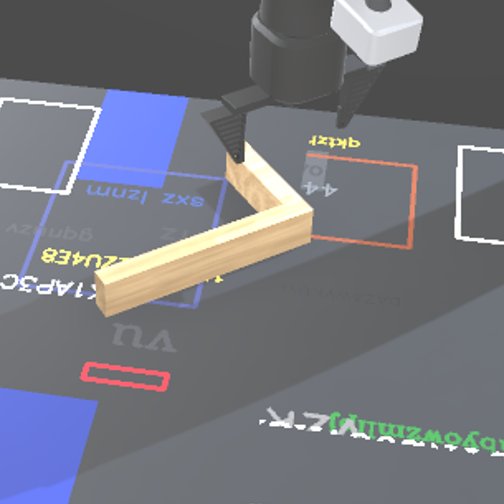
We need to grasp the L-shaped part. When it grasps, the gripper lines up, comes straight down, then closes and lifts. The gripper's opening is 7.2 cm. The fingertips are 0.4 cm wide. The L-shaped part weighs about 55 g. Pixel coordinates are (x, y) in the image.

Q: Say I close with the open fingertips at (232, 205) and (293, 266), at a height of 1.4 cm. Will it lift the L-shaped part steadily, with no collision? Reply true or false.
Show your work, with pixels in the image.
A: Way in: clear.
The fingers overlap it by 1.4 cm from their tips.
Width at the pads: 1.4 cm
Once gripped, the pads press on it head-on.
Weight: about 55 g
Center of mass: (225, 233), 2.5 cm horizontally from the middle of where it's gripped
The pads can hold that.
Answer: true
